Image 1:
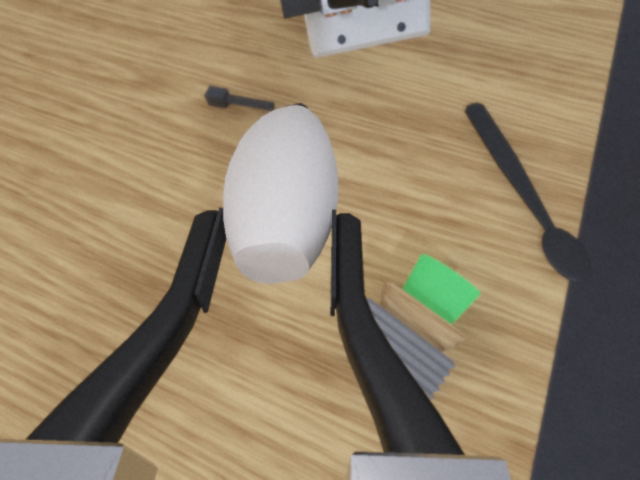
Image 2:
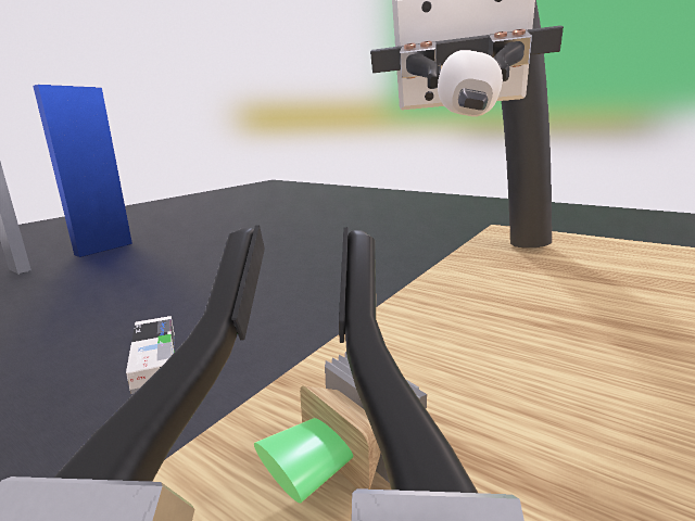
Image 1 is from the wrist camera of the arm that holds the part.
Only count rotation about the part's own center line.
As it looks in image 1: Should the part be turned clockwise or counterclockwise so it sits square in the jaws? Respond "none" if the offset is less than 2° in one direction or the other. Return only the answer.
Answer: Clockwise
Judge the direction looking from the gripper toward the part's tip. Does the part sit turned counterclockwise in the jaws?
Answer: Yes
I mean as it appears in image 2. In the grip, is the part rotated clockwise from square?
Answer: Yes
